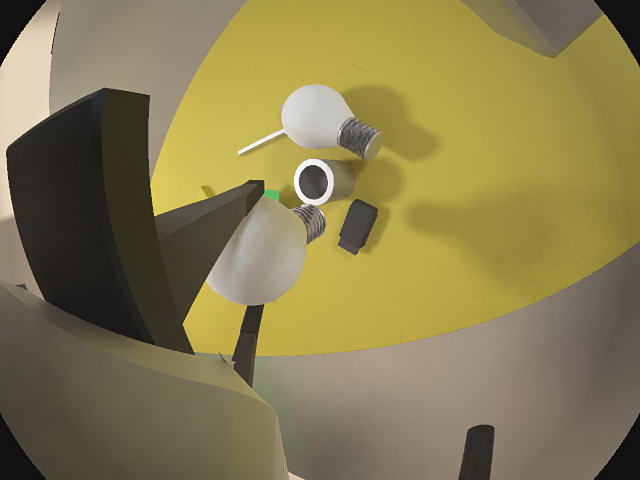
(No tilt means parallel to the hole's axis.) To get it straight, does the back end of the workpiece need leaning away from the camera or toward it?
Away from the camera
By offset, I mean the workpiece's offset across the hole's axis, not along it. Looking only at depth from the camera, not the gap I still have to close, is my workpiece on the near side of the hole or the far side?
It's on the near side.
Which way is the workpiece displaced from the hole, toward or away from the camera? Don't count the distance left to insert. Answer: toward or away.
toward
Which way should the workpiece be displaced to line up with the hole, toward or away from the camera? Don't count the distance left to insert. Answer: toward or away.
away
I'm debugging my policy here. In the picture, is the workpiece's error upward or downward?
Downward
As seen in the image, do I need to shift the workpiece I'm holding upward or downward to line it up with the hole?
upward
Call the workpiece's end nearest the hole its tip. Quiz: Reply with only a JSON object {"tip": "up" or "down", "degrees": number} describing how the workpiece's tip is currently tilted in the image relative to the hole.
{"tip": "up", "degrees": 3.4}
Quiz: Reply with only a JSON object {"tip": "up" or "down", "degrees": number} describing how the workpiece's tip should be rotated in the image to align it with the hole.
{"tip": "down", "degrees": 3.4}
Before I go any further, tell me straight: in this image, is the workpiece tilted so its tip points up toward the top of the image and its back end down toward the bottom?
Yes
